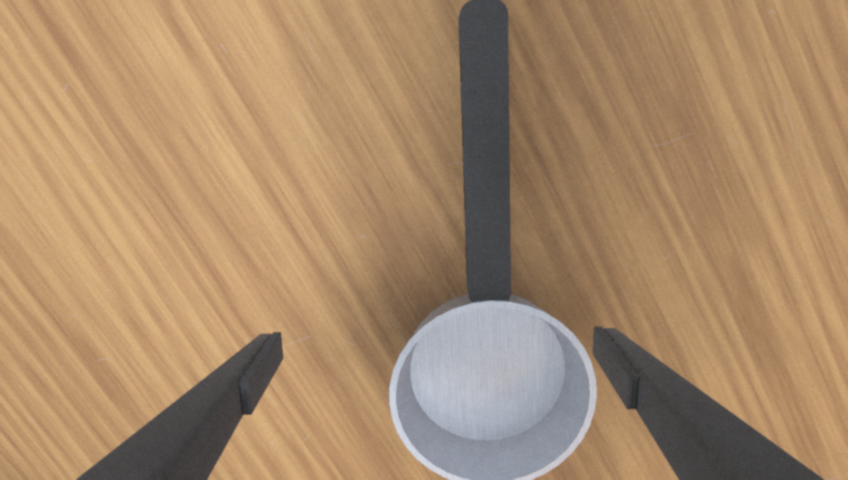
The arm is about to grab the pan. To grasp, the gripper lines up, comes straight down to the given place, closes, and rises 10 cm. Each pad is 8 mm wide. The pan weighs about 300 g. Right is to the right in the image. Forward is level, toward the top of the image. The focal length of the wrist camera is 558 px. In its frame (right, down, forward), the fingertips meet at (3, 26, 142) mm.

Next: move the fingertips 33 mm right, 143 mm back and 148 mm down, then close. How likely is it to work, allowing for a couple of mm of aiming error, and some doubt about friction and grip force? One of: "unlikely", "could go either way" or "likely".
unlikely

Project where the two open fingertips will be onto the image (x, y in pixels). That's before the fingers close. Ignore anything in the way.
(422, 463) and (560, 462)

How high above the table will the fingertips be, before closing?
21 mm
